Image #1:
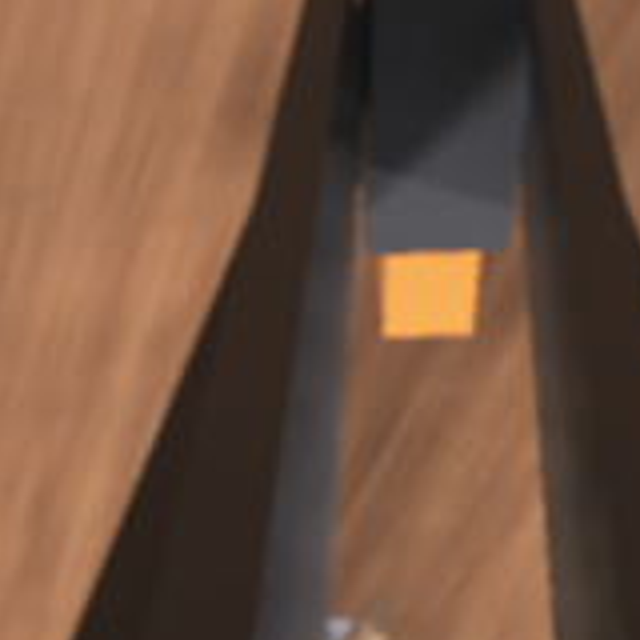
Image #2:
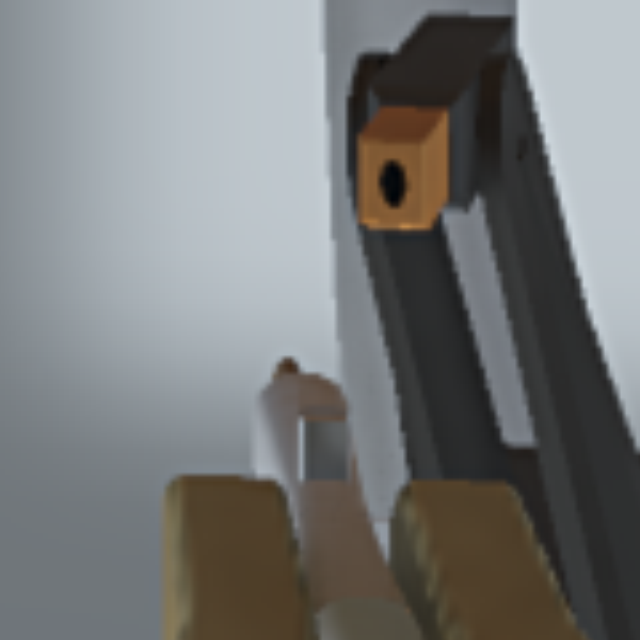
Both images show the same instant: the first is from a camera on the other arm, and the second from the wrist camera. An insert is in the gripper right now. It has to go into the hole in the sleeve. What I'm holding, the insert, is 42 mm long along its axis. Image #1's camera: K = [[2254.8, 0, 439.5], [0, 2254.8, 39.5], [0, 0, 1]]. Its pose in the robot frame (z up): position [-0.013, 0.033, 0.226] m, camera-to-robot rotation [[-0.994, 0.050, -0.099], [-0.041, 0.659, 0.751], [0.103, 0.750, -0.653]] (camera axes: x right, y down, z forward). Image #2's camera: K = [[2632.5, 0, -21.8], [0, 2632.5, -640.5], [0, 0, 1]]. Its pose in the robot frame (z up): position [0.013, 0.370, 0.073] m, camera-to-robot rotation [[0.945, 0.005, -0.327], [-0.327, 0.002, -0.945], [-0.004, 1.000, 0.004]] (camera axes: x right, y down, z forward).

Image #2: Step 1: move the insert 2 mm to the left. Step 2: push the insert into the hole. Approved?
No. Swing the insert's rear end 18° to the left, pivoting on its tip. Then make that move, and push it straight in.
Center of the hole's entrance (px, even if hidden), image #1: (423, 289)
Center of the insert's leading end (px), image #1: (380, 615)
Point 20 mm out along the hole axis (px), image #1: (412, 441)
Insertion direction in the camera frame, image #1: [0.04, -0.63, -0.77]
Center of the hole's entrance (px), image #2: (393, 183)
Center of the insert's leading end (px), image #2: (287, 385)
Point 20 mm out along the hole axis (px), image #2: (345, 253)
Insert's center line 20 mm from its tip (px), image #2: (319, 507)
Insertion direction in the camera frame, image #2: [0.33, 0.03, 0.94]
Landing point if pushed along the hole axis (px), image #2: (413, 191)
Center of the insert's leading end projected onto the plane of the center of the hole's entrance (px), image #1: (399, 297)
